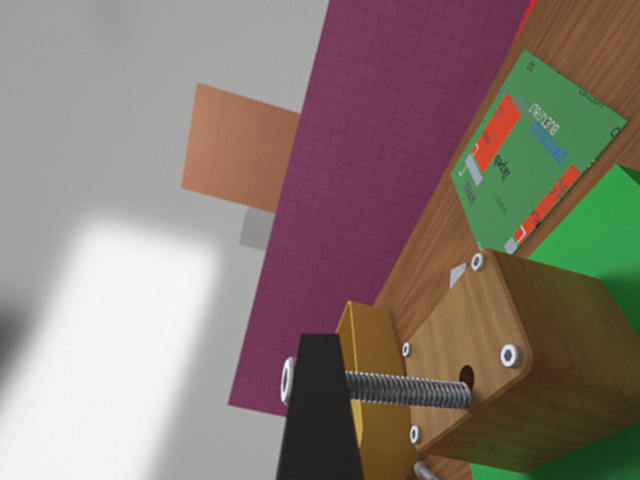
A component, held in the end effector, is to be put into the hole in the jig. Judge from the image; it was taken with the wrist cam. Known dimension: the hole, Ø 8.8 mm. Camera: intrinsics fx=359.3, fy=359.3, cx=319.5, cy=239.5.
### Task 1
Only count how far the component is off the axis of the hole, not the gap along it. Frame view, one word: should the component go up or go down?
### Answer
up
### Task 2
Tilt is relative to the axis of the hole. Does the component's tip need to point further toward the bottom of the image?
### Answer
Yes
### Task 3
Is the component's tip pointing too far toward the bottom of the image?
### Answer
No
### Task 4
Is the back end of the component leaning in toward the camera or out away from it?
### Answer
toward
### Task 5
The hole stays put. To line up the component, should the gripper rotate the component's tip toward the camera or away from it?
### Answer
Rotate the tip 4° toward the camera.
